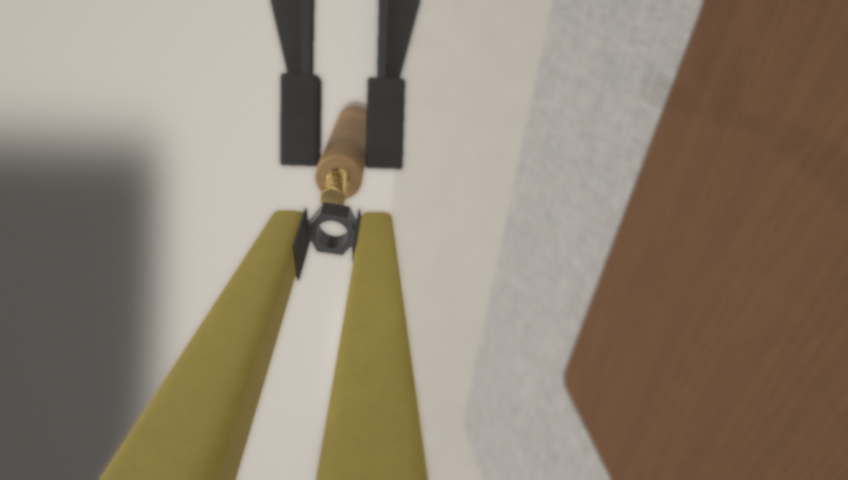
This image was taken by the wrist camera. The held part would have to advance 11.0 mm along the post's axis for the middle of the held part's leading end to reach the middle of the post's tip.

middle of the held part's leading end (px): [334, 222]
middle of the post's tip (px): [332, 200]
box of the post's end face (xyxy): [319, 188, 344, 212]
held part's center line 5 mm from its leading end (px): [331, 234]
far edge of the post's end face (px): [329, 211]
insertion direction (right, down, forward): [-0.04, -0.40, 0.92]
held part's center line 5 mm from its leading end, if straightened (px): [332, 231]
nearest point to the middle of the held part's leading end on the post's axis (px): [327, 217]
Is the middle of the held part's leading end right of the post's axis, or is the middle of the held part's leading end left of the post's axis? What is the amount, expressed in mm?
right, 1.9 mm
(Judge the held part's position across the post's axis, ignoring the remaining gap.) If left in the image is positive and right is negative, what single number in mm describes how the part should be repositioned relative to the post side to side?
+1.9 mm
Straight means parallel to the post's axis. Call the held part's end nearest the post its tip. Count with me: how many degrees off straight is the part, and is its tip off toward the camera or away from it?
9 degrees, toward the camera.
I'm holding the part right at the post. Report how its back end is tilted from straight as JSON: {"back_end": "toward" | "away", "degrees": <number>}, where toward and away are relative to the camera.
{"back_end": "away", "degrees": 9}
